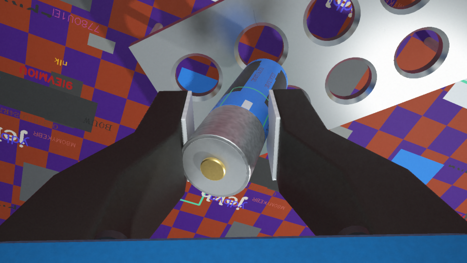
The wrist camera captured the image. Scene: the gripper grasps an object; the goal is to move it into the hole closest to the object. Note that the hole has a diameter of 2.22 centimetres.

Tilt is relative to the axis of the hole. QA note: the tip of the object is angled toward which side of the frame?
Right
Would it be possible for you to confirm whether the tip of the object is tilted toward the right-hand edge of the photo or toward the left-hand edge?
It is tilted toward the right-hand edge.
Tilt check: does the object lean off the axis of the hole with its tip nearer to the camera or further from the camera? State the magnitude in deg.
Further, 8°
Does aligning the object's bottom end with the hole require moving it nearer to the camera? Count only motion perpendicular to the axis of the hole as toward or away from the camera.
Yes
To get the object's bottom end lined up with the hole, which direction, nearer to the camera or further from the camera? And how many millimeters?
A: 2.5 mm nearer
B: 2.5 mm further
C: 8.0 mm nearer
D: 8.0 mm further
C
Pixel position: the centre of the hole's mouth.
(261, 49)
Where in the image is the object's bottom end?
(264, 81)
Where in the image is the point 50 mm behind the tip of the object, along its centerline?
(233, 134)
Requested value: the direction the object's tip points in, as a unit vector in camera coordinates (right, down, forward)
[0.28, -0.47, 0.84]
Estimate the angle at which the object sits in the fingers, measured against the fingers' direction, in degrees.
17°
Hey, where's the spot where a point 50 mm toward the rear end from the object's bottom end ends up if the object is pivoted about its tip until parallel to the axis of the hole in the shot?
(278, 145)
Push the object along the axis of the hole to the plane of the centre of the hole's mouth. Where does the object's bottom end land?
(261, 65)
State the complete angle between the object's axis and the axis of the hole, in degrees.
17°
